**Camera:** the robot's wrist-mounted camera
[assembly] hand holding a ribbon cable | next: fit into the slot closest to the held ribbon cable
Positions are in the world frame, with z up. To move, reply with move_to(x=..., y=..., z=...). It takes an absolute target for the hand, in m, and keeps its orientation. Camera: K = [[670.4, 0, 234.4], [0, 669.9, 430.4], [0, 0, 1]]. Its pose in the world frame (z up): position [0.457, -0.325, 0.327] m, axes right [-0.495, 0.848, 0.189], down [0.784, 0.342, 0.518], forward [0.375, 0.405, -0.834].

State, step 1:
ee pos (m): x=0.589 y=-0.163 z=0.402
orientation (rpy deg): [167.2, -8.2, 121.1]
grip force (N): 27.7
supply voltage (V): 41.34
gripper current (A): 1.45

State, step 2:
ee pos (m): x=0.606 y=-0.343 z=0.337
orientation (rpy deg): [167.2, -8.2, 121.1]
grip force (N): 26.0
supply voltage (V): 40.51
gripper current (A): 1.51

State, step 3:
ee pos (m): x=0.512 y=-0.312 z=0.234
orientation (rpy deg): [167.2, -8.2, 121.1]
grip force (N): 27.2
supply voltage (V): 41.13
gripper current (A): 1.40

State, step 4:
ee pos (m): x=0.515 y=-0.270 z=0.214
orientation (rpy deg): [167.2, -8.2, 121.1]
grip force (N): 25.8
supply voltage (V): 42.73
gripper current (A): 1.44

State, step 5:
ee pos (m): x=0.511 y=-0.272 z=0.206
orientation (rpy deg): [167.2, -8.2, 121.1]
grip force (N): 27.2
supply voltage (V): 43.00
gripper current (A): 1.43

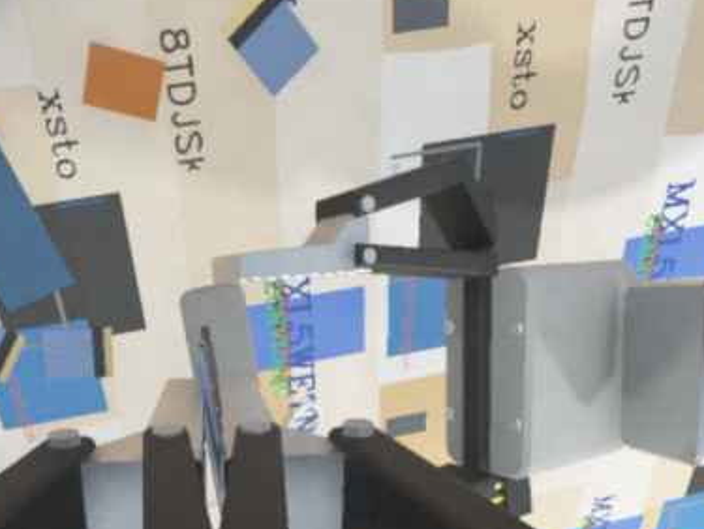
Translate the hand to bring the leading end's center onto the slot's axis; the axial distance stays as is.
move_to(x=0.511, y=-0.272, z=0.206)
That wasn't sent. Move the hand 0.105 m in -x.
move_to(x=0.406, y=-0.272, z=0.206)
